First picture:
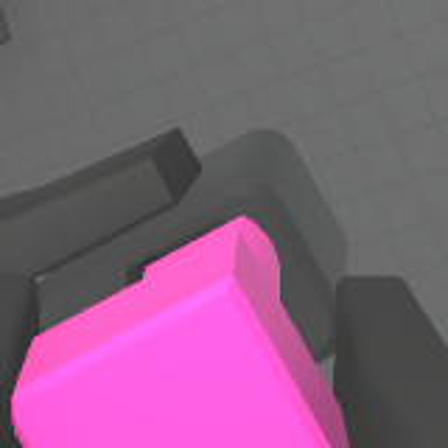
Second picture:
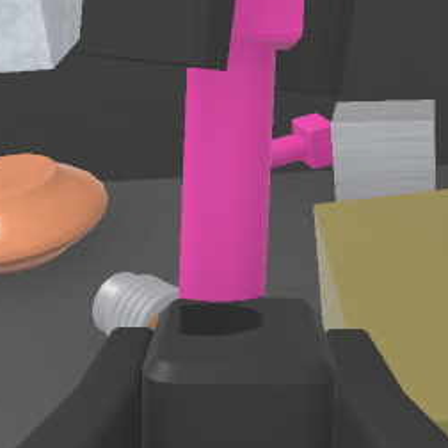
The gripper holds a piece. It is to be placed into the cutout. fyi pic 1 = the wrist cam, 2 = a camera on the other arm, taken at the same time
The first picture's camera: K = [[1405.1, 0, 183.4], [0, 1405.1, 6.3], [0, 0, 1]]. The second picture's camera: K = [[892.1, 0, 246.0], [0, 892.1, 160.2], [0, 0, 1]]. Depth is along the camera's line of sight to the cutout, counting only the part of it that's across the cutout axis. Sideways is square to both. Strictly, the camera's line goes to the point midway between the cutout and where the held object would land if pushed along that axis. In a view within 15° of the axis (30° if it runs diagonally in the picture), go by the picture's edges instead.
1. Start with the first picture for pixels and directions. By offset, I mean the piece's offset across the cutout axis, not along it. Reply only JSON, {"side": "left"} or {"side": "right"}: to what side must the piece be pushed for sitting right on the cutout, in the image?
{"side": "left"}

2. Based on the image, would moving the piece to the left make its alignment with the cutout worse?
No

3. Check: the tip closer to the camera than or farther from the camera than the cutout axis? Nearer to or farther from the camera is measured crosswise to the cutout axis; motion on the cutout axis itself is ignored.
closer

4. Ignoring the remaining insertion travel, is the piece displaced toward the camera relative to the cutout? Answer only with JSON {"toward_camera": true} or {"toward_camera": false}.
{"toward_camera": true}

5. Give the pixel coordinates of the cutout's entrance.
[191, 277]

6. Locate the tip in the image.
[212, 274]

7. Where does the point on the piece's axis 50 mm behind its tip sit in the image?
[186, 420]

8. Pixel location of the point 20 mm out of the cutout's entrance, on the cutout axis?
[172, 322]

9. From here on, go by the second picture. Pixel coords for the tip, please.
[212, 289]

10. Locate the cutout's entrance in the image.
[209, 318]

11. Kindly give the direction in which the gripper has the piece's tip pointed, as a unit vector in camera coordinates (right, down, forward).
[-0.04, 1.00, 0.07]

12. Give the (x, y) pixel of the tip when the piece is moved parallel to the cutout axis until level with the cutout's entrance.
[211, 312]

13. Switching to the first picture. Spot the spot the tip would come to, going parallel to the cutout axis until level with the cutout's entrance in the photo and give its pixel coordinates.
[216, 265]
